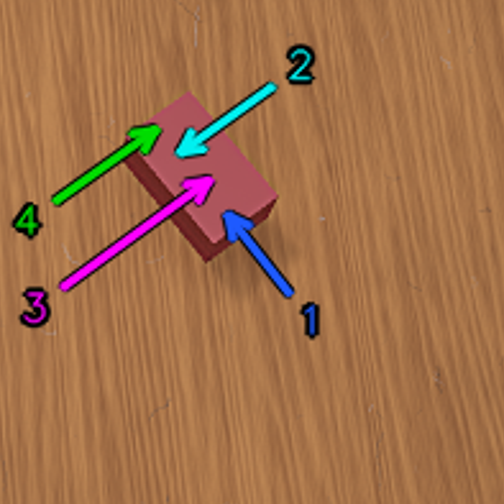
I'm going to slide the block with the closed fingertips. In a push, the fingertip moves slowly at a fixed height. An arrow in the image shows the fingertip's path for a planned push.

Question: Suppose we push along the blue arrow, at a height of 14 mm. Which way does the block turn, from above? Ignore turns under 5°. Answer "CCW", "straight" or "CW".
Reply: straight
